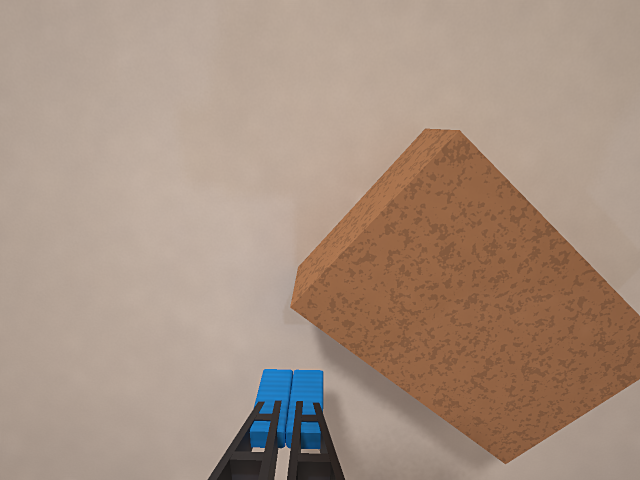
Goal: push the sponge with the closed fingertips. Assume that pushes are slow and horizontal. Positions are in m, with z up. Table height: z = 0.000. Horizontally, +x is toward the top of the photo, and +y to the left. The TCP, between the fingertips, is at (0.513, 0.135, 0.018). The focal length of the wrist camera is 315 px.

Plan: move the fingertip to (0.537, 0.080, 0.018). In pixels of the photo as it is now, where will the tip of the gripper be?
(460, 320)

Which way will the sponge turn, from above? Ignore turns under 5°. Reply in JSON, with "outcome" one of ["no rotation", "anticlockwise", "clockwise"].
{"outcome": "no rotation"}

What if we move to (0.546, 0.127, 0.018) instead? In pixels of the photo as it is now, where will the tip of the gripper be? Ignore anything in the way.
(314, 295)

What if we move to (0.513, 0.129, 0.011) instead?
(309, 362)

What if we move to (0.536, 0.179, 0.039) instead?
(117, 365)
